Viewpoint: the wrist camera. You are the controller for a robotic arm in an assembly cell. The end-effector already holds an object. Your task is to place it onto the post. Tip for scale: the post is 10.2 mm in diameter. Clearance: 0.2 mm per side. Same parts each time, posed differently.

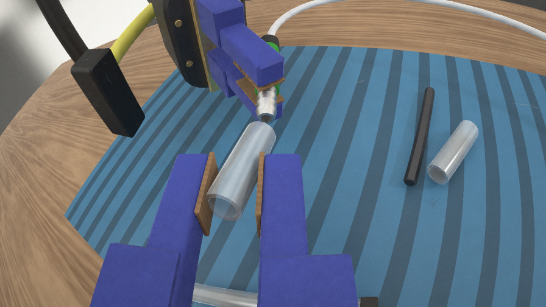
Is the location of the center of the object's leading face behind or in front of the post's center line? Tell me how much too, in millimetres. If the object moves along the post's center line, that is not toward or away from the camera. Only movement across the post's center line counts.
0 mm

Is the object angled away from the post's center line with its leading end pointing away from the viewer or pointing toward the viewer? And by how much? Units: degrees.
away, 14.1°

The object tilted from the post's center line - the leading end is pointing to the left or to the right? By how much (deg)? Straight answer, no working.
right, 16.2°

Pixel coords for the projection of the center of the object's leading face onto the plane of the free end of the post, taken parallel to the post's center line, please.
[261, 119]

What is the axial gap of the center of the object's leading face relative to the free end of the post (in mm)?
9 mm

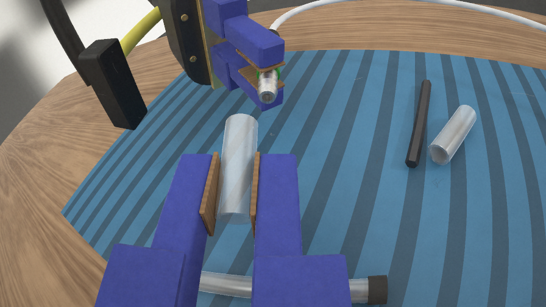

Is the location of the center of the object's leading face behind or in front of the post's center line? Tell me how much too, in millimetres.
behind, 2 mm

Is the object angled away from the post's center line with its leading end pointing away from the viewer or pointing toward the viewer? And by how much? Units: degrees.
toward, 6.6°

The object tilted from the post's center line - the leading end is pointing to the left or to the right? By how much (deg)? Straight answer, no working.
left, 1.3°

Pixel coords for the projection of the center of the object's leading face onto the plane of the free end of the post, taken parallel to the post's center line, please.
[245, 98]

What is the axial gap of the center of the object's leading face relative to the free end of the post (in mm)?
18 mm

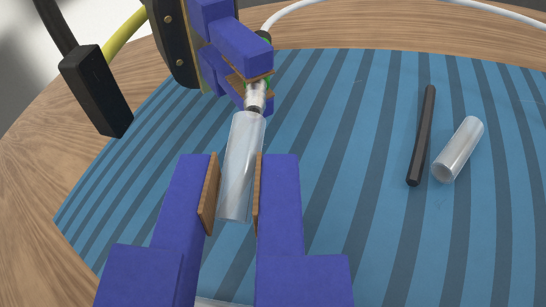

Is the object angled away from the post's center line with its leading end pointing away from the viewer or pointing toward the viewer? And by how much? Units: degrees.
toward, 16.4°

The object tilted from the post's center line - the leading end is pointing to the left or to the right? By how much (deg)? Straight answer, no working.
right, 4.8°

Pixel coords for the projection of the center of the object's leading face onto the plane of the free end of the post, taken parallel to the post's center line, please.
[250, 112]

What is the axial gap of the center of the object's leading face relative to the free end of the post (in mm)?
4 mm

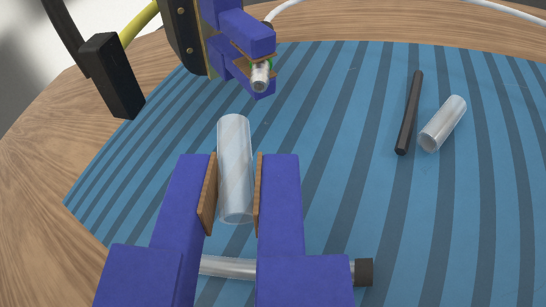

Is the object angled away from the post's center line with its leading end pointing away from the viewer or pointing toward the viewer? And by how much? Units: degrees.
toward, 4.2°

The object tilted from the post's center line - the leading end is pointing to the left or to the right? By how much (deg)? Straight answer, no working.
left, 8.5°

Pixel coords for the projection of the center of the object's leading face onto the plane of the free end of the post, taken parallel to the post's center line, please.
[238, 86]

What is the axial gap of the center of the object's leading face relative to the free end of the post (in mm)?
26 mm

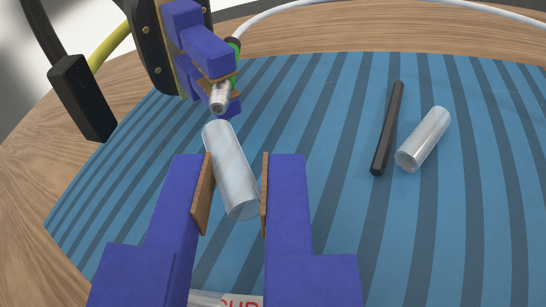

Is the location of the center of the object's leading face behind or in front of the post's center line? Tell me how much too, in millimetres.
behind, 3 mm

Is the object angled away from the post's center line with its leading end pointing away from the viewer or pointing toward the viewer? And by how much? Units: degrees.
away, 7.1°

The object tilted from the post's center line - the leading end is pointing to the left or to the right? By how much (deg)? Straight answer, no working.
left, 19.9°

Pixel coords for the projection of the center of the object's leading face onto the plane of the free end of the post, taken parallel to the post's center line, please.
[219, 113]

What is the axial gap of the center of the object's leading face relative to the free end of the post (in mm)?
12 mm

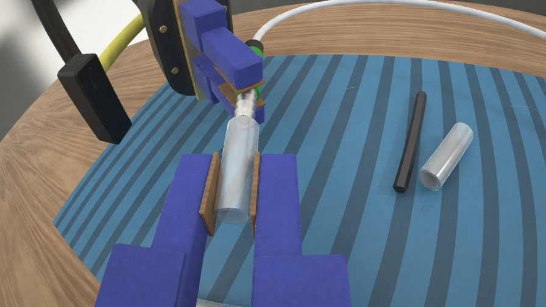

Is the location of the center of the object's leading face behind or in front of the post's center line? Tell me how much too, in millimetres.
0 mm

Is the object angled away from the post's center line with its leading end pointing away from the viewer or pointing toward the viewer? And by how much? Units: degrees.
away, 0.4°

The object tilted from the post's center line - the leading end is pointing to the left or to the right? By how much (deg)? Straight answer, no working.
right, 0.4°

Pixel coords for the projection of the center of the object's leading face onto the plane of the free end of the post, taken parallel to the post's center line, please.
[243, 121]

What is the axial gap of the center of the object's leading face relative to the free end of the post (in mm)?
3 mm
